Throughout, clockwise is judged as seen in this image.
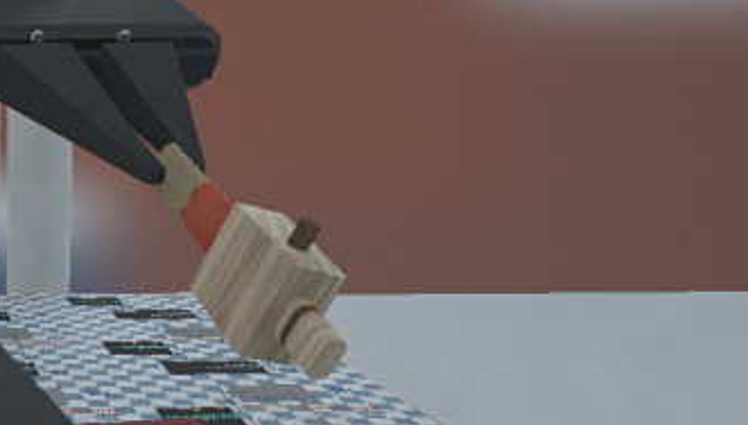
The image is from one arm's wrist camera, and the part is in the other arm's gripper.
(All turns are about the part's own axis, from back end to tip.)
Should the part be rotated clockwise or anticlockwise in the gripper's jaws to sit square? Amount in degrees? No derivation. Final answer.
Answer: anticlockwise, 15 degrees
